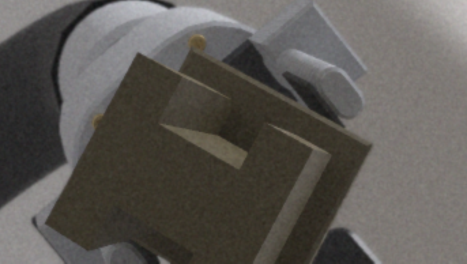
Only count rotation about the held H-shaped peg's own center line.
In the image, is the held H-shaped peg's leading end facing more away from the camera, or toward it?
Toward

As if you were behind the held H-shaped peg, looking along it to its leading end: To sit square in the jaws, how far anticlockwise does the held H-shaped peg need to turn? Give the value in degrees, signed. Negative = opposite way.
+21
